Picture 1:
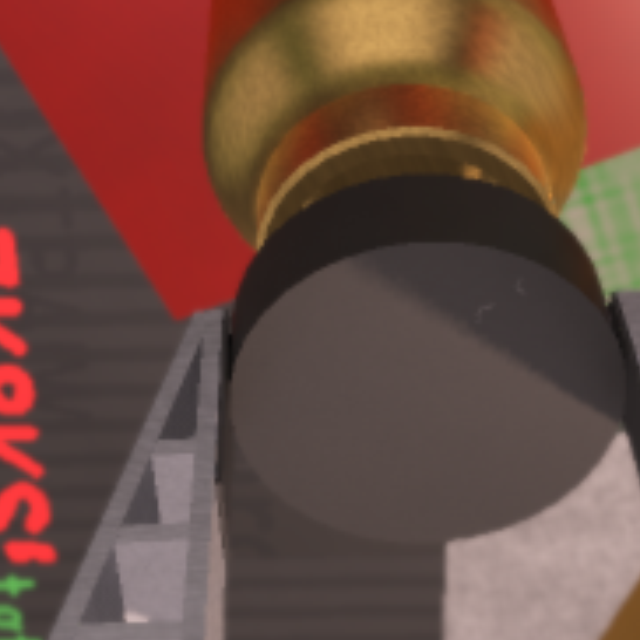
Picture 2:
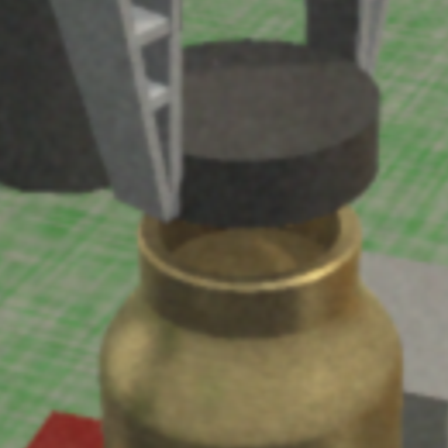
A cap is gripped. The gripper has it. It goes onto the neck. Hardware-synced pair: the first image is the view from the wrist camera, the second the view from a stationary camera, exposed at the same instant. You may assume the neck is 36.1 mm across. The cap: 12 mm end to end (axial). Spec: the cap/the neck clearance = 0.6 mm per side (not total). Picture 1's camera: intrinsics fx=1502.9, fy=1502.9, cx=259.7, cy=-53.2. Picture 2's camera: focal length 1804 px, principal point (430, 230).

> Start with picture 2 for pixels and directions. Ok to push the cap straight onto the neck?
Yes. It's lined up and straight, so guide it straight on.
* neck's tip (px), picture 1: (409, 258)
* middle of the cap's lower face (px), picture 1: (417, 325)
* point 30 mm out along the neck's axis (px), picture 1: (433, 448)
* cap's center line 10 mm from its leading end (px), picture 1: (425, 389)
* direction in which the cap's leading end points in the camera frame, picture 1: [0.01, -0.45, 0.89]
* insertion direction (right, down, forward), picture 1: [0.01, -0.45, 0.89]
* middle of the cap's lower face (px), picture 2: (248, 162)
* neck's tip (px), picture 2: (249, 225)
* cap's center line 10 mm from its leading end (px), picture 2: (247, 106)
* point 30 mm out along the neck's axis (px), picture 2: (247, 57)
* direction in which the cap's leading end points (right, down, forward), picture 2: [-0.04, 0.85, 0.52]
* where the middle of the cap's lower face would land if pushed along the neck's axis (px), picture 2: (249, 225)
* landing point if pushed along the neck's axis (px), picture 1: (409, 258)
